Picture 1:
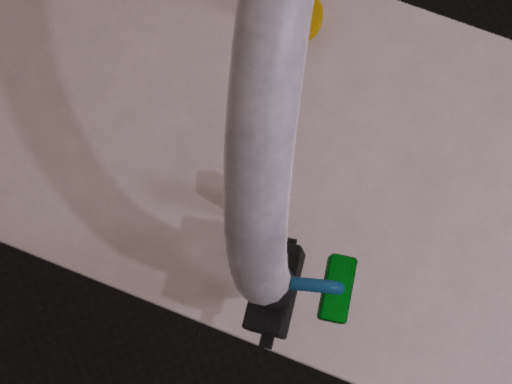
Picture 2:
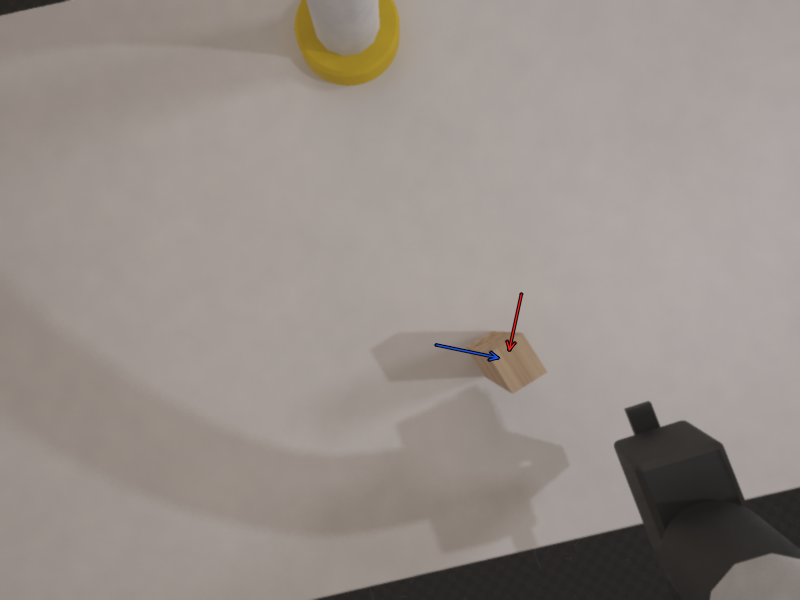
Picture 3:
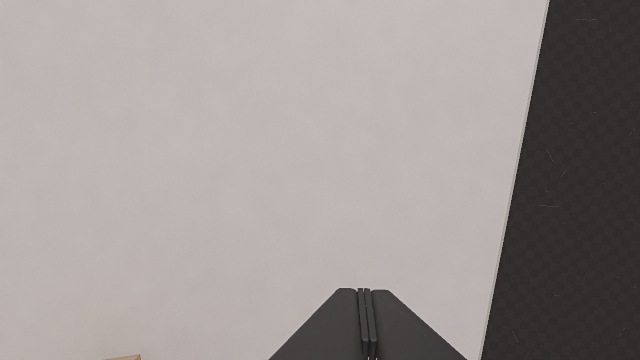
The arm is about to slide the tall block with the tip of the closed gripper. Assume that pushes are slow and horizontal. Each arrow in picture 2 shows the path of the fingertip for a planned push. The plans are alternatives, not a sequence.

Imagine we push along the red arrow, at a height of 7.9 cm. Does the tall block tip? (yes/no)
yes

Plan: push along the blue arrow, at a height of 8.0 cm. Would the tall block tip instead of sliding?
Yes.
